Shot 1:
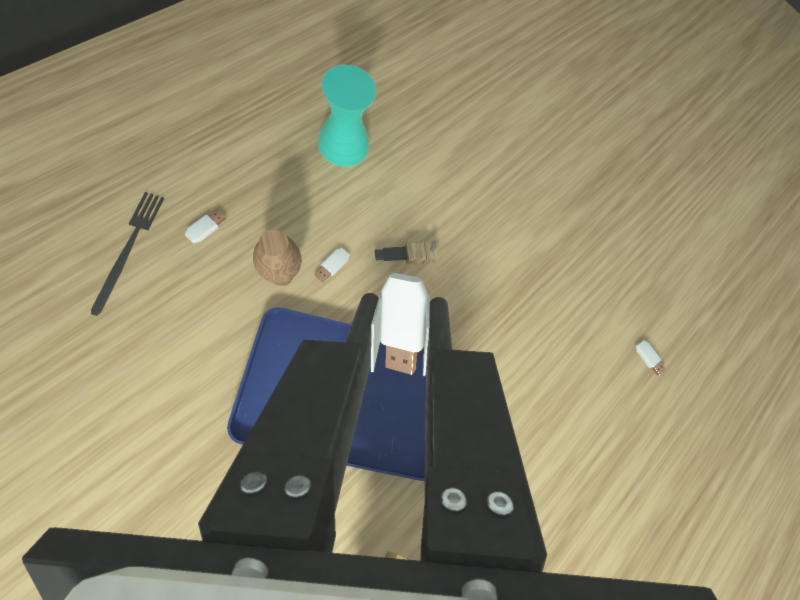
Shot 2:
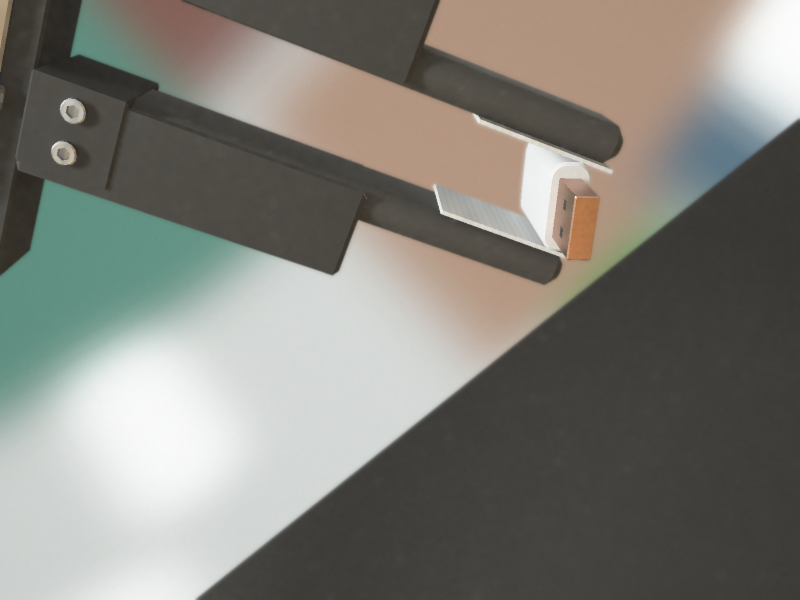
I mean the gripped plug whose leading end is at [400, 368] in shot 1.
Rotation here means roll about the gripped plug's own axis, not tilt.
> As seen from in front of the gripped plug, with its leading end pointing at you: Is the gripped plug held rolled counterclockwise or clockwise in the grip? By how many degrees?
18° counterclockwise
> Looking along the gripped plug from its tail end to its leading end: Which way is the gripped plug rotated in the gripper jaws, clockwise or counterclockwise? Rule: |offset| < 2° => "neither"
clockwise
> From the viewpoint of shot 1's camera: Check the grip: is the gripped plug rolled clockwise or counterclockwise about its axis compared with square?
clockwise
